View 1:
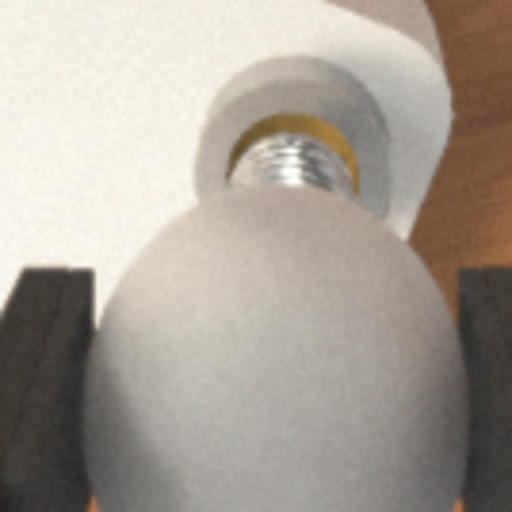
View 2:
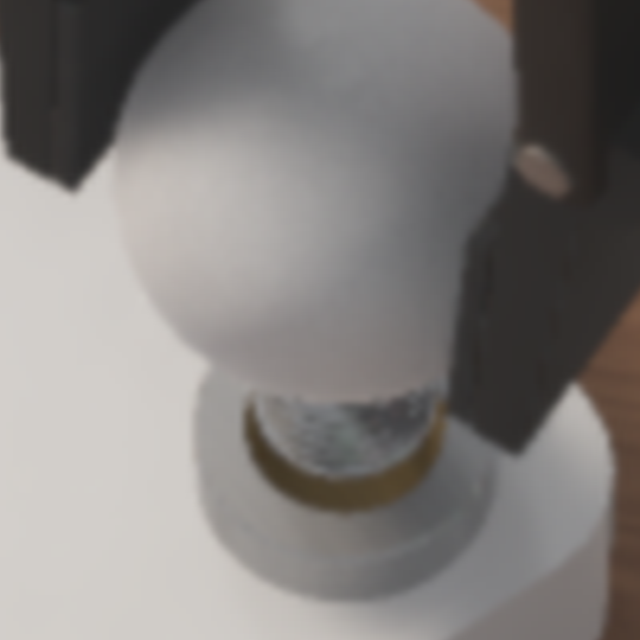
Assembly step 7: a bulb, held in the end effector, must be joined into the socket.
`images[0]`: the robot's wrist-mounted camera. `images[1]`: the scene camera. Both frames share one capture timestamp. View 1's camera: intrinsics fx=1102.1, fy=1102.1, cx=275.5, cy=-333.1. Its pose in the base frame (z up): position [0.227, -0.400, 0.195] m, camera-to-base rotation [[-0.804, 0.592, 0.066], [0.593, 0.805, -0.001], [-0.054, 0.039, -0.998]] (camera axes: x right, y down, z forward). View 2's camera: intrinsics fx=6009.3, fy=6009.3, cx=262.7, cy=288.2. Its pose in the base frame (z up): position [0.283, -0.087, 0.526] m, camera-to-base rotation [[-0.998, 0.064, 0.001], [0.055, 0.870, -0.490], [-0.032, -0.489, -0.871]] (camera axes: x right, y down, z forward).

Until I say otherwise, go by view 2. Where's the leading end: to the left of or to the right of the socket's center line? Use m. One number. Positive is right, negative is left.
0.0002

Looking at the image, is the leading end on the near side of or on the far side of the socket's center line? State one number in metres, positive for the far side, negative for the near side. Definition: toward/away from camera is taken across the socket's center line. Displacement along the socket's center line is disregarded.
0.0003
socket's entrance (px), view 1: [292, 178]
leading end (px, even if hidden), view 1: [291, 191]
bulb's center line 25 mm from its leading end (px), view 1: [282, 306]
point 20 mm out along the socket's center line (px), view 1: [286, 262]
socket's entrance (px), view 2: [344, 423]
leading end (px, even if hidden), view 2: [345, 398]
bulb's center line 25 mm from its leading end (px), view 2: [340, 261]
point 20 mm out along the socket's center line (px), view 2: [340, 315]
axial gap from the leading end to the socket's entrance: 0.0041 m
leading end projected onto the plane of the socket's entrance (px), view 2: [346, 420]
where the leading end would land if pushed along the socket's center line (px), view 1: [292, 175]
